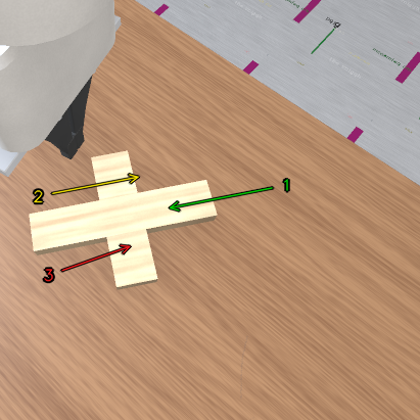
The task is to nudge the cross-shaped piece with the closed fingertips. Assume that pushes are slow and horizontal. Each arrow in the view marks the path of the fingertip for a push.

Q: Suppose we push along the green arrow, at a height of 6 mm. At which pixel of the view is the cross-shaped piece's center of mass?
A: (122, 217)

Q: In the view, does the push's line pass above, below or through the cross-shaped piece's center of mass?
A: Through it

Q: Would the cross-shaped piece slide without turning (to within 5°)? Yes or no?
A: Yes
